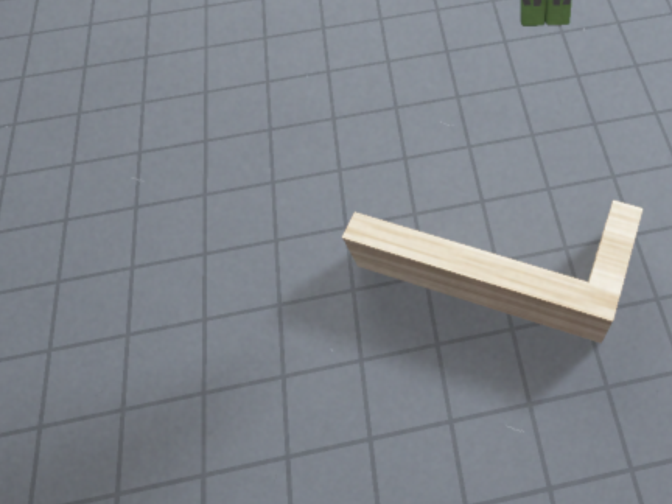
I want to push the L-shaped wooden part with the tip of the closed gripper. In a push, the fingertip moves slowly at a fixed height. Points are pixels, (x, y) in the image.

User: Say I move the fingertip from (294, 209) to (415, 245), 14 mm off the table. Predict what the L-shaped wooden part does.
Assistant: It slides along with almost no turn.

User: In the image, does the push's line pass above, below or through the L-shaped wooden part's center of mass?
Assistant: Through it

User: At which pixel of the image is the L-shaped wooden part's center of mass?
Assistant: (513, 273)
